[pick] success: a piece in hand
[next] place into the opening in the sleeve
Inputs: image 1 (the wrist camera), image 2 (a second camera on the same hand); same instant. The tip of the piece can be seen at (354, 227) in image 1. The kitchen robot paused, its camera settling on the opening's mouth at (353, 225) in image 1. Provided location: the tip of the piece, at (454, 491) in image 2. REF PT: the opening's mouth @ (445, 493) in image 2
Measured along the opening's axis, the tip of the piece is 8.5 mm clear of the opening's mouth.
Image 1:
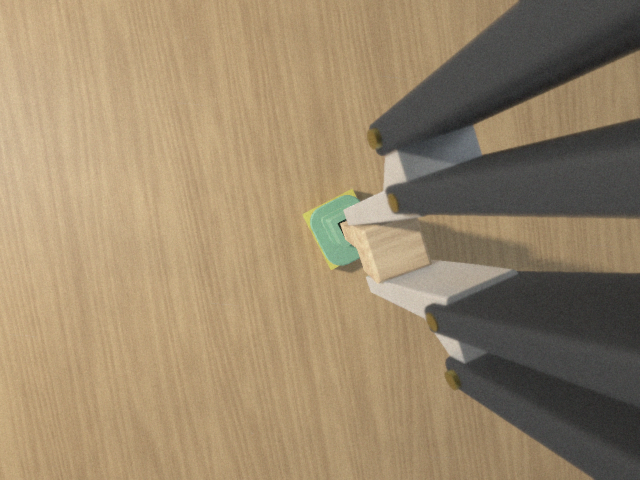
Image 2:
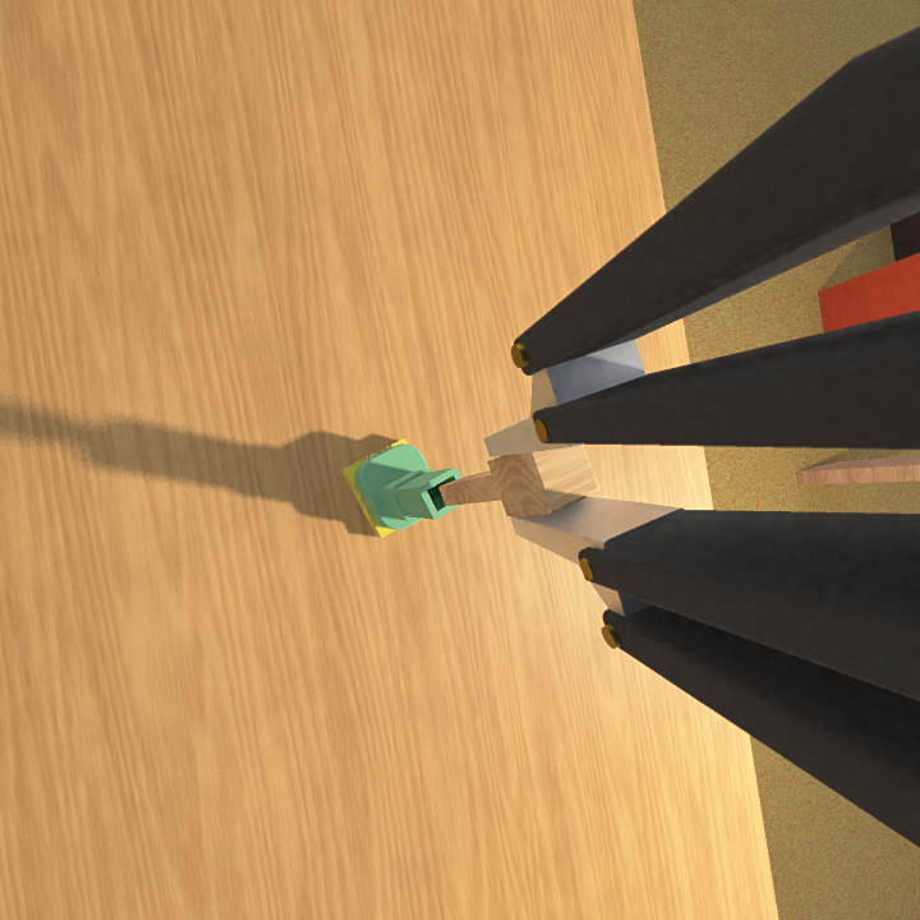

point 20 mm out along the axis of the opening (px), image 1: (359, 226)
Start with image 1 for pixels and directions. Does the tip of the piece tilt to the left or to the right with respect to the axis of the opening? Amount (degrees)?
left, 1°
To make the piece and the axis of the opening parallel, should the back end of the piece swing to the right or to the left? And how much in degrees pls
left, 1°
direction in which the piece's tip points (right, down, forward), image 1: [-0.08, -0.11, 0.99]
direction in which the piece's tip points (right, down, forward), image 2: [-0.38, 0.11, 0.92]
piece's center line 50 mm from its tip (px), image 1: (375, 237)
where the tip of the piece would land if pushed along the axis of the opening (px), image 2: (447, 491)
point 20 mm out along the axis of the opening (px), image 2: (463, 492)
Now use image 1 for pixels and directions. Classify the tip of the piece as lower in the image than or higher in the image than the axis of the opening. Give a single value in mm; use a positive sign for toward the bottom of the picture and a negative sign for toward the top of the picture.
0.6
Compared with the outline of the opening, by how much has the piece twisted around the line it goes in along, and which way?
Clockwise, 8°.
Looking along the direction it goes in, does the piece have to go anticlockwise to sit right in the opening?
Yes
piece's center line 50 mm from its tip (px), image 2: (509, 481)
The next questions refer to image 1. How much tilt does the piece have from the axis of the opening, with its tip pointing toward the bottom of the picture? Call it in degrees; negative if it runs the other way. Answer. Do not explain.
-3
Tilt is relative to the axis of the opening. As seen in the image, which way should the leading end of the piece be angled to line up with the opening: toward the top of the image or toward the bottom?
bottom
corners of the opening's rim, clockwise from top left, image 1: (337, 223), (361, 210), (370, 228), (346, 240)
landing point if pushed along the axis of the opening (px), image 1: (352, 226)
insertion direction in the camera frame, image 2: [-0.40, 0.06, 0.91]
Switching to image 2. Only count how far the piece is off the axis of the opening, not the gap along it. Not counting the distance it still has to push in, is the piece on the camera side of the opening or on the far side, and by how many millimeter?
On the far side, 0.9 mm.
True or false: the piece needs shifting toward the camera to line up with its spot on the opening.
True
